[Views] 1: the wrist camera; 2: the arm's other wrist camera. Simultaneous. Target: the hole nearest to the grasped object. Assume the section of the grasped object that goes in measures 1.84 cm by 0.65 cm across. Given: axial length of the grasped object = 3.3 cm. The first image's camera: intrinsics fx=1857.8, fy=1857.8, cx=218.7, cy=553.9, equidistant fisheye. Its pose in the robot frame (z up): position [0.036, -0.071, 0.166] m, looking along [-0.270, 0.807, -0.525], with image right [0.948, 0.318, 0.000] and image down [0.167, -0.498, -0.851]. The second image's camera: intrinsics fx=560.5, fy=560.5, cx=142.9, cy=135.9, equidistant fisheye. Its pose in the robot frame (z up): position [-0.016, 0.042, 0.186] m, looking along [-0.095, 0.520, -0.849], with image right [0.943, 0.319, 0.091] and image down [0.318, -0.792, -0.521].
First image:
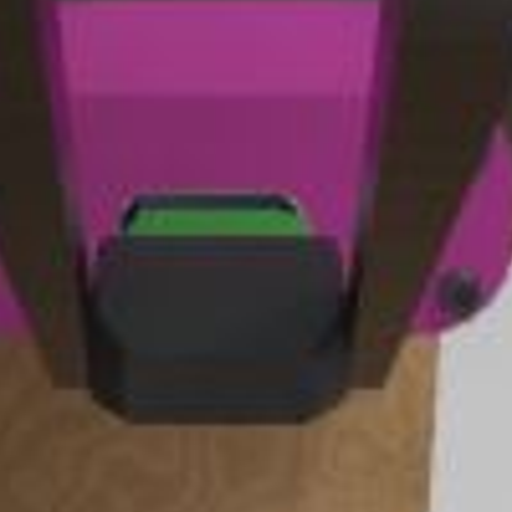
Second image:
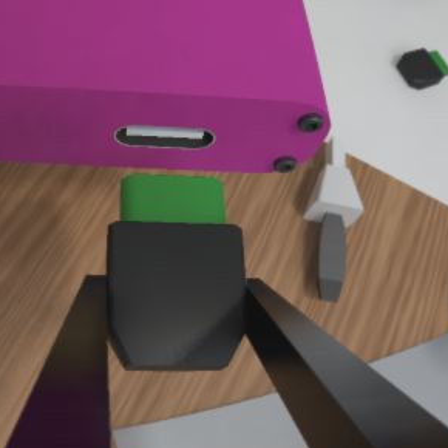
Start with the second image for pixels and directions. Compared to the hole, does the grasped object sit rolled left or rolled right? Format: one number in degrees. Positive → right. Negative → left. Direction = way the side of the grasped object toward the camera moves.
0
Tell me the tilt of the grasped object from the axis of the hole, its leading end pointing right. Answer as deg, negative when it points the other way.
0
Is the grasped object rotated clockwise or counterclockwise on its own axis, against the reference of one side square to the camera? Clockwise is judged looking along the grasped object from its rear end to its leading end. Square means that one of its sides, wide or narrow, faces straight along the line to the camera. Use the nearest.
clockwise
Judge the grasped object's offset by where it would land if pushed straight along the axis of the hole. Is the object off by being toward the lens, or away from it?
Toward the lens, 2.5 mm.
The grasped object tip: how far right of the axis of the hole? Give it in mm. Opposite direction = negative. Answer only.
1.1
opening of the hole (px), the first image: (211, 224)
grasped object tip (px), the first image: (219, 240)
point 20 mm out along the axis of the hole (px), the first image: (210, 302)
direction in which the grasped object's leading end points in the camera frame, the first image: [0.00, -0.53, 0.85]
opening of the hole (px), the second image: (165, 137)
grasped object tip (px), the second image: (172, 183)
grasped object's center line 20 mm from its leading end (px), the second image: (174, 292)
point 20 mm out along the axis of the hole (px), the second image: (166, 235)
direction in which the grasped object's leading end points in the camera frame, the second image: [0.00, -0.85, 0.52]
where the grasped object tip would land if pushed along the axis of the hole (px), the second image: (170, 130)
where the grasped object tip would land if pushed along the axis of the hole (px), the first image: (219, 201)
